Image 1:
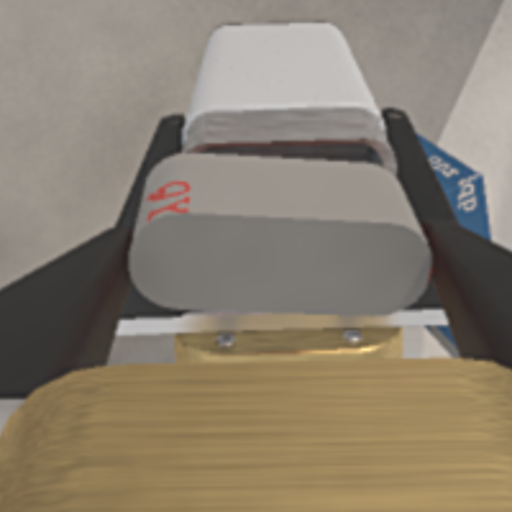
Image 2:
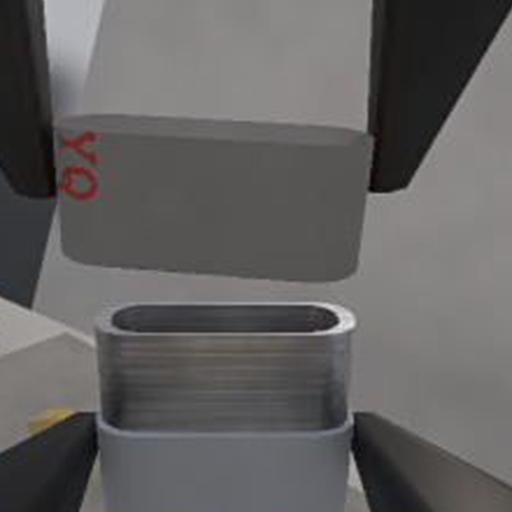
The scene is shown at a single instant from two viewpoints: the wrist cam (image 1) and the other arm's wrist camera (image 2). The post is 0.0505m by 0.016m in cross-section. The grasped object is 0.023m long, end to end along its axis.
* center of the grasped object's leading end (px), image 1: (275, 200)
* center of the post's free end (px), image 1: (287, 173)
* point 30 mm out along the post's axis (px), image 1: (293, 241)
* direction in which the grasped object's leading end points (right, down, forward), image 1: [-0.06, -0.37, 0.93]
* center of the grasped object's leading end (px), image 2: (208, 254)
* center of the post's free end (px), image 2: (224, 317)
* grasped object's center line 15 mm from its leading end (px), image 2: (210, 175)
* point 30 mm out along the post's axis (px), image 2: (224, 162)
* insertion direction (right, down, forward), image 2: [0.00, 0.94, 0.35]
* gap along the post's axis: 12.9 mm
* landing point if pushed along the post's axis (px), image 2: (209, 318)
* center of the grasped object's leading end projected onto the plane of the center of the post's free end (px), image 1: (274, 174)

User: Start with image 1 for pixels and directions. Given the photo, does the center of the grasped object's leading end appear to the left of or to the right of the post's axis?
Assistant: left

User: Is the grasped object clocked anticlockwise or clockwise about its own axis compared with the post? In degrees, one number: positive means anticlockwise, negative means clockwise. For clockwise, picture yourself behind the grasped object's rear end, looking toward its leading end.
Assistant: -7

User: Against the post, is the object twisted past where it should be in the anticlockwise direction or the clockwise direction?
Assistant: clockwise

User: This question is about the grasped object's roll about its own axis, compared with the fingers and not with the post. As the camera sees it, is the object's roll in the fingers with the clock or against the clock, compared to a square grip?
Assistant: with the clock

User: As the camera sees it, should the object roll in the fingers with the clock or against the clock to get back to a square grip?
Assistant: against the clock

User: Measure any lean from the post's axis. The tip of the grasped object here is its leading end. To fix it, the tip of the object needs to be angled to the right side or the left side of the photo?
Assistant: It needs to be angled to the right side.

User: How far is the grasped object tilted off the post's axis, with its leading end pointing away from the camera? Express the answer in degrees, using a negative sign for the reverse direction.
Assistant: -3

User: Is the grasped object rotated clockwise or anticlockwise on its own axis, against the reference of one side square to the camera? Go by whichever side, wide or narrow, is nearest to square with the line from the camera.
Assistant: clockwise

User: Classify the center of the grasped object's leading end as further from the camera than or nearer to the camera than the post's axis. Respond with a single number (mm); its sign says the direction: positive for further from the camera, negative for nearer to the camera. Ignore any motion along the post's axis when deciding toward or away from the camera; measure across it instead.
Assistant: 0.1

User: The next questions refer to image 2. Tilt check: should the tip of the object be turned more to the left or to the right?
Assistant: right

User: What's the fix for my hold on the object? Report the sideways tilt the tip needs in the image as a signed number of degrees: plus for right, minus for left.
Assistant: 2°
